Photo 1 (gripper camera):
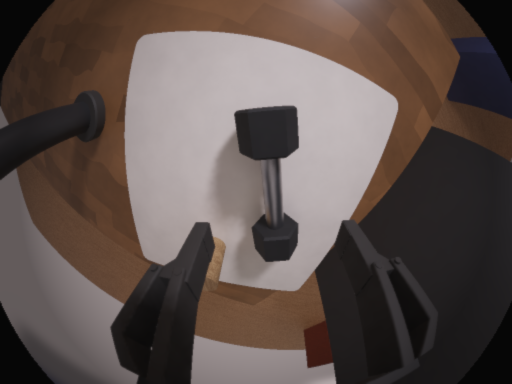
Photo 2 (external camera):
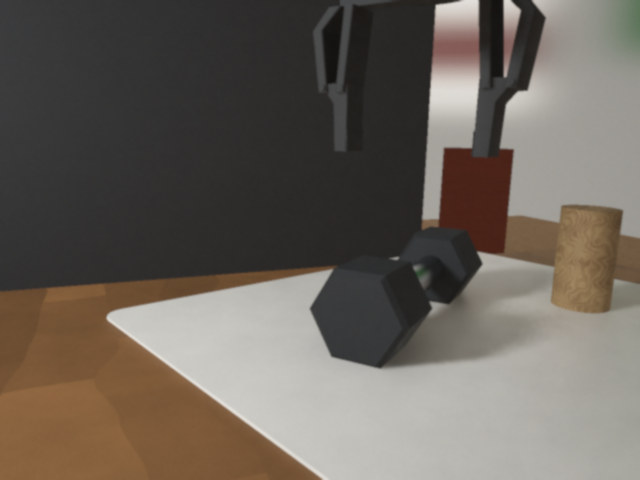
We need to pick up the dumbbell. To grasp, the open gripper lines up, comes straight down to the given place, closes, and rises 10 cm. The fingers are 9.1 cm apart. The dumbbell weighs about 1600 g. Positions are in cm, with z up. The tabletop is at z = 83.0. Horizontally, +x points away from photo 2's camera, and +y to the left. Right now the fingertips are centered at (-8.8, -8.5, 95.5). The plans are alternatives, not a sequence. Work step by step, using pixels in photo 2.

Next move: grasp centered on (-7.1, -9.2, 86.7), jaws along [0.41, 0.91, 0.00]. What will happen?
Open fingertips: (354, 264) and (473, 279)
Their height above the table: 3.7 cm
Way in: clear.
The fingers overlap it by 0.3 cm from their tips.
They meet a corner or a slope.
That's too steep for friction to hold.
Answer: It slips out of the fingers as they lift.

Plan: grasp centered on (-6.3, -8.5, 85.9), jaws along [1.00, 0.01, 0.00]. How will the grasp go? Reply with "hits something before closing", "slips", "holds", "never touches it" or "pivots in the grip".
Open fingertips: (390, 265) and (409, 296)
Their height above the table: 2.9 cm
Way in: a finger hits the dumbbell at (397, 261).
Answer: hits something before closing

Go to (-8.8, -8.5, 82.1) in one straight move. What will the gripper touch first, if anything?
Path of the gripper's tip: (411, 153) to (401, 337)
Height above the table: 12.5 cm to -0.9 cm
After 12.5 cm, a finger hits the table at (340, 317).
Answer: The table
